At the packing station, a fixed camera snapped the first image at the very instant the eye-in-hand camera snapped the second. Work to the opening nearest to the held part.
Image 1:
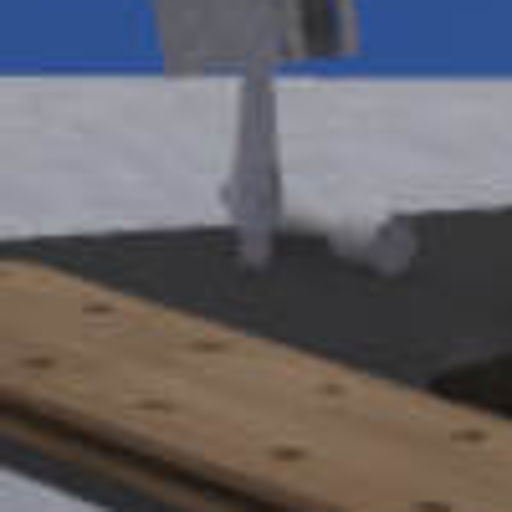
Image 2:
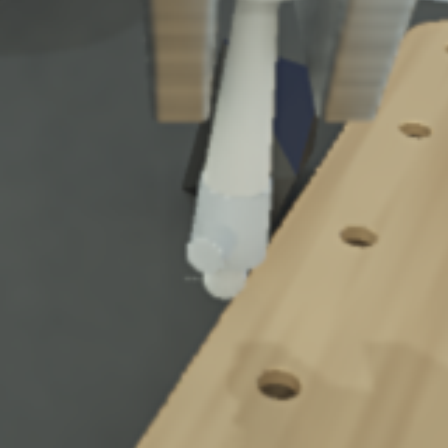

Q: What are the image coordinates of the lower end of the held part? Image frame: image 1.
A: (255, 262)

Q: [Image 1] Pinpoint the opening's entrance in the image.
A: (210, 347)

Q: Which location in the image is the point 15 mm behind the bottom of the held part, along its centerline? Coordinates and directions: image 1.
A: (256, 169)

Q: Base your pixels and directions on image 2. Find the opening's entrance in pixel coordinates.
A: (279, 383)

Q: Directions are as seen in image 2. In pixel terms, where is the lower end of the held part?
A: (223, 287)

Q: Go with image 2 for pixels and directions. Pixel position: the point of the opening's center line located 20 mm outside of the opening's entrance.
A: (295, 259)

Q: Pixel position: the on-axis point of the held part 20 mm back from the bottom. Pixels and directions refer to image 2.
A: (240, 148)

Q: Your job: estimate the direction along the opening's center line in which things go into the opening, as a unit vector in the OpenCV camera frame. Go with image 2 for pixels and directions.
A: [0.00, 0.80, 0.60]

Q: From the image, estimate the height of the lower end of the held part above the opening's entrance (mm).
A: 13.1 mm

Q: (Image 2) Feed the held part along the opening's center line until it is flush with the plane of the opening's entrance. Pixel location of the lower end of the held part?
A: (217, 365)

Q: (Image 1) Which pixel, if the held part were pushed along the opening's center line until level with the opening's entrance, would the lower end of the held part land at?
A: (252, 343)

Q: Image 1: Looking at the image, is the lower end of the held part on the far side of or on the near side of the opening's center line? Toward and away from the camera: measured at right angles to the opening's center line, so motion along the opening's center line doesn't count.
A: Far side

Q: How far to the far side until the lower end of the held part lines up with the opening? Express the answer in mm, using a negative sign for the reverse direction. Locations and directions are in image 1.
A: -4.9

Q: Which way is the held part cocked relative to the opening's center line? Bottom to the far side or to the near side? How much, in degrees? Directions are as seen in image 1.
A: Far side, 1 deg

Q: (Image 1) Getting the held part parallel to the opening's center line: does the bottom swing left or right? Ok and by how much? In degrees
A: Left, 1 deg

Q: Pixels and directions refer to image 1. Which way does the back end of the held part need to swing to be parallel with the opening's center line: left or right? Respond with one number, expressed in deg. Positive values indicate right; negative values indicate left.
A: +1

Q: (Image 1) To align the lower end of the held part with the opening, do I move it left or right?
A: Left

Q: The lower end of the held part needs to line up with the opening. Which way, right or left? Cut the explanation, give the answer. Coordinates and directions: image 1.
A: Left

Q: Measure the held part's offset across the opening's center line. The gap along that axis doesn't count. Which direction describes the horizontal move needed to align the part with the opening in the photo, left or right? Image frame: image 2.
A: Right

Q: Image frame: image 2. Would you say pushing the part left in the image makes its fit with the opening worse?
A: Yes

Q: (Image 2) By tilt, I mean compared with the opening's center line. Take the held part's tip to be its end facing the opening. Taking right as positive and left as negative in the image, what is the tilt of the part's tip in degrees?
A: -2°

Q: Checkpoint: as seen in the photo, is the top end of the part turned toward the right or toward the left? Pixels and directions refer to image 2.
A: right

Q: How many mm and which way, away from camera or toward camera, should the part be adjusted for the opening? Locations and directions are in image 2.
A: 1.9 mm toward the camera.

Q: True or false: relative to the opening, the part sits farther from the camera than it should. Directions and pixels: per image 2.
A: True
